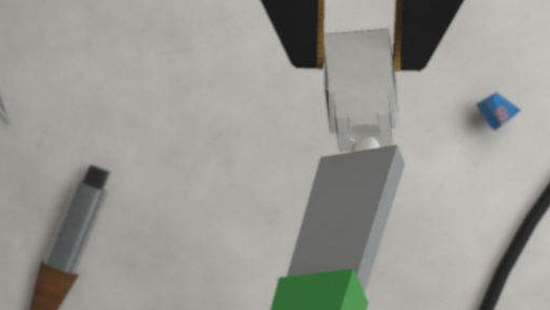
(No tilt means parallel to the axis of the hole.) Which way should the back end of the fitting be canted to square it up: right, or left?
It should be canted right.
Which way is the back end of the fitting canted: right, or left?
It's canted left.
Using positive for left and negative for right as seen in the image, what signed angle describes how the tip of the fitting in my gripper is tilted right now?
-12.9°
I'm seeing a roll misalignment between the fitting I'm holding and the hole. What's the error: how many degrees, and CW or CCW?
14.9° CCW
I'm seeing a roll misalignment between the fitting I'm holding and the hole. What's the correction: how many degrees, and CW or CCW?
14.9° CW
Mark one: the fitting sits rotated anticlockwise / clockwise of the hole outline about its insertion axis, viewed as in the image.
anticlockwise
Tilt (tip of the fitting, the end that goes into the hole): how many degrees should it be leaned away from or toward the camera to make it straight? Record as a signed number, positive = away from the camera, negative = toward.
-3.8°
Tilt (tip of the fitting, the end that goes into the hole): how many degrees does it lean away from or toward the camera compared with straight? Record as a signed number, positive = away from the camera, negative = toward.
3.8°
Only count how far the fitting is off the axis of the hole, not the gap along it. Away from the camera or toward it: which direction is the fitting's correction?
Toward the camera.
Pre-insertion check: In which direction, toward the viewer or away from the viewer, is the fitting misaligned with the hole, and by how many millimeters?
Away from the viewer, 1.5 mm
